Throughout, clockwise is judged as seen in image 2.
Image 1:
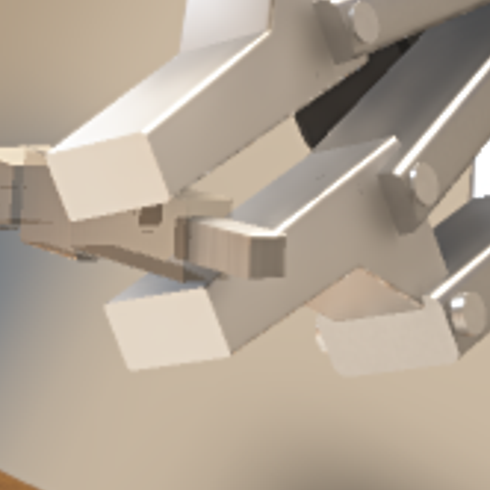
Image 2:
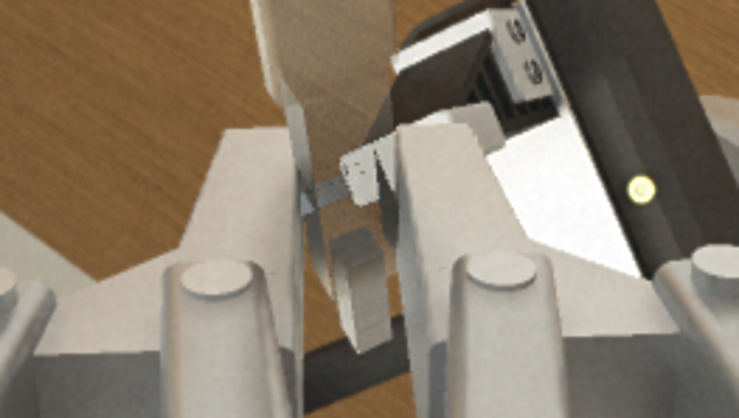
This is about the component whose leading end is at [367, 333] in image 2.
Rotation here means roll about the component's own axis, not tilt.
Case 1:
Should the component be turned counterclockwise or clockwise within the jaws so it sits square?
clockwise
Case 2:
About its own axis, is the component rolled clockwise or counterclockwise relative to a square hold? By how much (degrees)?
counterclockwise, 24°
